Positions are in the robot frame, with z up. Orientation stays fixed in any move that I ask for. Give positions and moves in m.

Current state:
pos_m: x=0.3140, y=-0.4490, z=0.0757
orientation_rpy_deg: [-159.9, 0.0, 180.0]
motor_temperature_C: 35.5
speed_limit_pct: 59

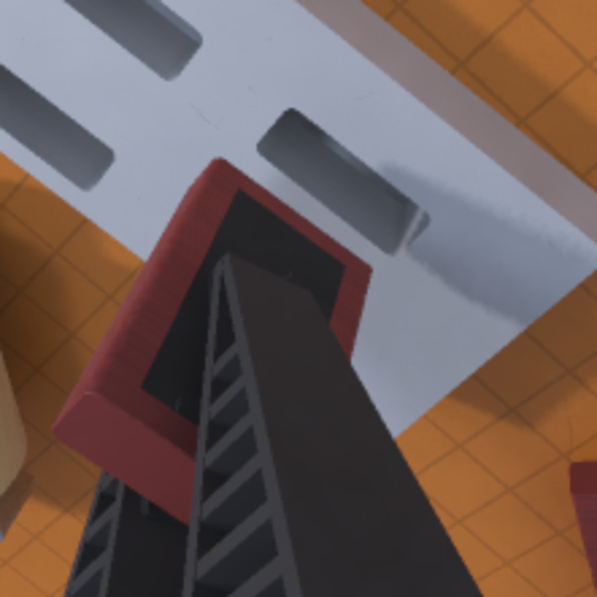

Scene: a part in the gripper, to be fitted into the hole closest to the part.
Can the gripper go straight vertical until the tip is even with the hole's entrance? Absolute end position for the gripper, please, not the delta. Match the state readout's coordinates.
x=0.3140, y=-0.4490, z=0.0546
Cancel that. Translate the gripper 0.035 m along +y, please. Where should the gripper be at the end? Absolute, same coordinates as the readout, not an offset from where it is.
x=0.3140, y=-0.4140, z=0.0757
